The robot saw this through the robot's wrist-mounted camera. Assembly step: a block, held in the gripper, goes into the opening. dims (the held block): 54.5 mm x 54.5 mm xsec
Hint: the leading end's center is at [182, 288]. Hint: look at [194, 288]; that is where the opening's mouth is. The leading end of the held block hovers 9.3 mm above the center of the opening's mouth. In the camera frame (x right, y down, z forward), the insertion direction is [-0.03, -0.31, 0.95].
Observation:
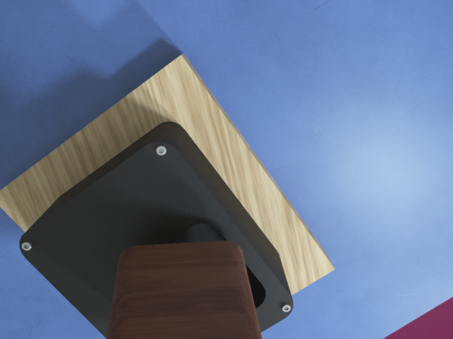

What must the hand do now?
Tilt the block's tail end 6° left and 11° to the near side, pivoting on its leading end. Twist it 36° counterclockwise, as seen from its tail end. Shift the block 5.7 mm right and 6.0 mm to the far side. Then guide it straight in.
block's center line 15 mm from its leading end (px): [183, 313]
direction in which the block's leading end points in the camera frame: [-0.12, -0.50, 0.86]
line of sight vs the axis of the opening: 35°
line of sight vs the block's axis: 46°
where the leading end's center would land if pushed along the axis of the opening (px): [184, 276]
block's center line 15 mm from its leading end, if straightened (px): [180, 308]
